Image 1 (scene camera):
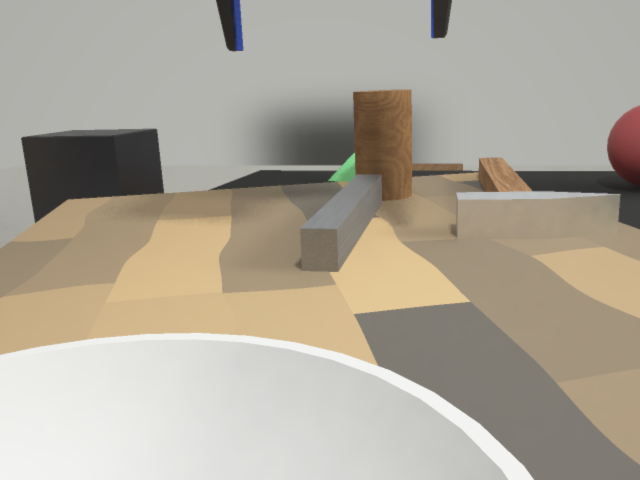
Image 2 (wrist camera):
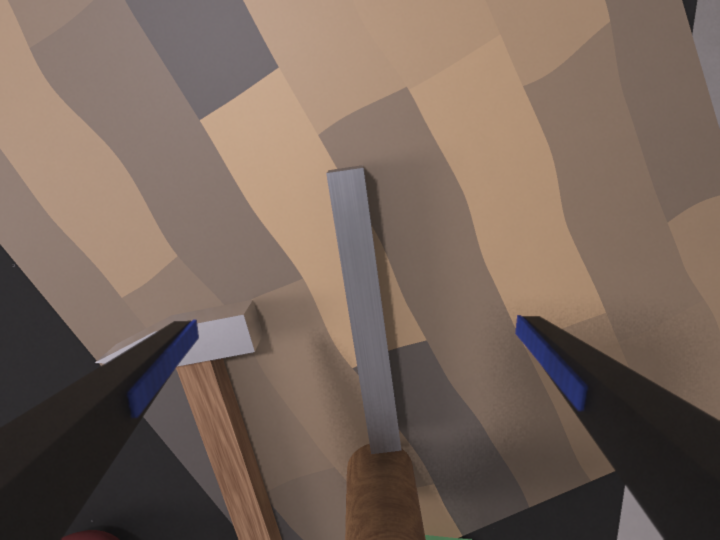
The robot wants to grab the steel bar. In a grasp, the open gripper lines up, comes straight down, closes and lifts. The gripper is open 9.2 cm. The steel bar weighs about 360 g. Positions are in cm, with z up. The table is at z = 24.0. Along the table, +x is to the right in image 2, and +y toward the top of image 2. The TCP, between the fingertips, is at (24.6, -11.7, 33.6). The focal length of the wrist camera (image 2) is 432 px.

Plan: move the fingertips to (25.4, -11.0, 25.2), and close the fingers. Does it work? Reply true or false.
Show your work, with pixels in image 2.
Open fingertips: (275, 240) and (470, 237)
Their height above the table: 1.2 cm
Way in: clear.
The fingers overlap it by 0.7 cm from their tips.
Width at the pads: 1.6 cm
Once gripped, the pads press on it head-on.
Weight: about 360 g
Center of mass: (367, 318), 4.2 cm horizontally from the middle of where it's gripped
The pads can hold that.
Answer: true
